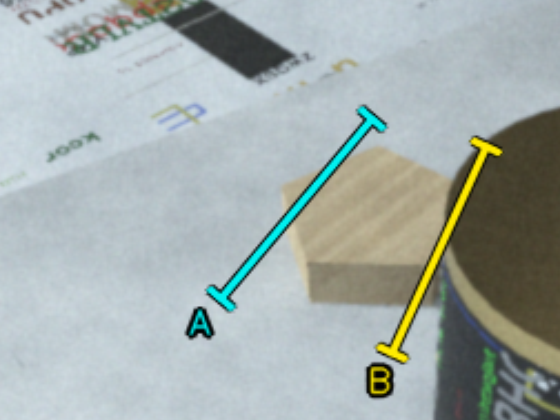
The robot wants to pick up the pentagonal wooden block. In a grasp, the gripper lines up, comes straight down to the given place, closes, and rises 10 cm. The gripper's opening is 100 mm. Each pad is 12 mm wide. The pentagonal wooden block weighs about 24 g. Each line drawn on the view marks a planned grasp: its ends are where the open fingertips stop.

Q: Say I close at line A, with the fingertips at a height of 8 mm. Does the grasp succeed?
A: No
